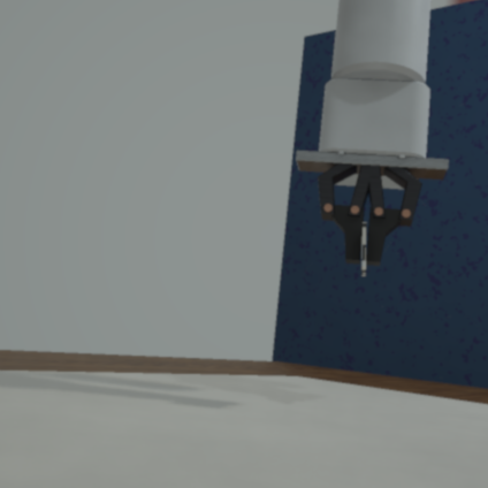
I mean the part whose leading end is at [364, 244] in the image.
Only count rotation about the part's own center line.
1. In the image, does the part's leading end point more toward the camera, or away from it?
toward

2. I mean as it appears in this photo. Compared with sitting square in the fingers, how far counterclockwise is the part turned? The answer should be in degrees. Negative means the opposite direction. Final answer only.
3.7
